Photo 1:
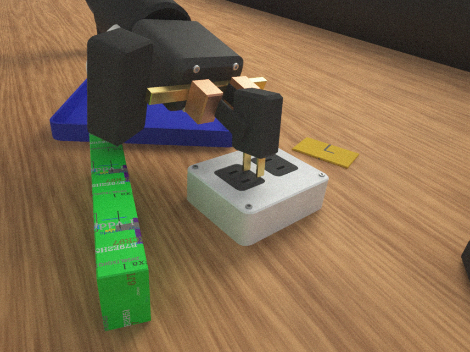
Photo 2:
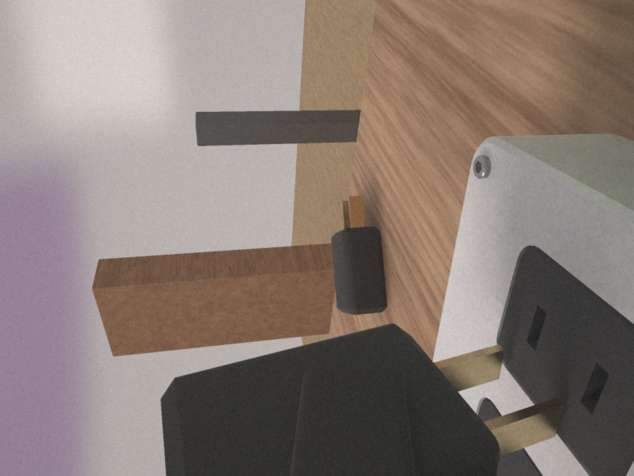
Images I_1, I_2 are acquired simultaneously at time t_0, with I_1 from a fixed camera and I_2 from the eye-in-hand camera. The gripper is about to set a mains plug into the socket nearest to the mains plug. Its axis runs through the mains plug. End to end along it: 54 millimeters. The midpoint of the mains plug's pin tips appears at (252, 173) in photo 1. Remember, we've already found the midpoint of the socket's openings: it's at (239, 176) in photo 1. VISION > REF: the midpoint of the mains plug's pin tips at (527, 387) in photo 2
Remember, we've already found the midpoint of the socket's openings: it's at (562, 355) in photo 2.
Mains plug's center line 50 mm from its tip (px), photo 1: (258, 97)
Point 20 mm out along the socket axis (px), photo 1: (242, 149)
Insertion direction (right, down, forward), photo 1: [-0.08, 0.86, 0.51]
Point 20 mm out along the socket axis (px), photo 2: (432, 372)
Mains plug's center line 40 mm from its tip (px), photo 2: (281, 465)
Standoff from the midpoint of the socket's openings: 1 mm
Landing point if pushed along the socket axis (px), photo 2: (533, 386)
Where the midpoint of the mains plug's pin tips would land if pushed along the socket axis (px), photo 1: (252, 175)
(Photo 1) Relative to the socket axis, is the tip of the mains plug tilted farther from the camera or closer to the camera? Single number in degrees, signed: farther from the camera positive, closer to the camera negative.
-7.6
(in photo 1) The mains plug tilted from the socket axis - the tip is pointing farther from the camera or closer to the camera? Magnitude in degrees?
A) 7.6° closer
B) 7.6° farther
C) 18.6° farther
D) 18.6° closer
A
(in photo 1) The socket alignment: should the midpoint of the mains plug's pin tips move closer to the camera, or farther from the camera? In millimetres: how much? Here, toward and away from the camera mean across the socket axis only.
Closer, 4 mm
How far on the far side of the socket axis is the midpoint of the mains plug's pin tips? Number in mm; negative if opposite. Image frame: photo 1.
4
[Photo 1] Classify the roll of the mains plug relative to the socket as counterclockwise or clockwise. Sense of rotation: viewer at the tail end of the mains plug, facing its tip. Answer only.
Counterclockwise
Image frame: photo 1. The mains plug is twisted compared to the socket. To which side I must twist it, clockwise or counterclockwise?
Clockwise
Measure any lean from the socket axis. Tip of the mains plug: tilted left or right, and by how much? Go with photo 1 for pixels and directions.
Right by 2.9°
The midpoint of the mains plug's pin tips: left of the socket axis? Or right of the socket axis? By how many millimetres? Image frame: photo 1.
Right, 9 mm
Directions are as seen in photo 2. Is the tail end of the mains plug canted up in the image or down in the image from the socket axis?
Down
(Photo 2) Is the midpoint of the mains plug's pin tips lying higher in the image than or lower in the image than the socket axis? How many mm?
Lower, 4 mm
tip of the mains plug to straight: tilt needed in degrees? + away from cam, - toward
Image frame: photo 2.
-2.5°
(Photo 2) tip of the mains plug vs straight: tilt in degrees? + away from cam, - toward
+2.5°
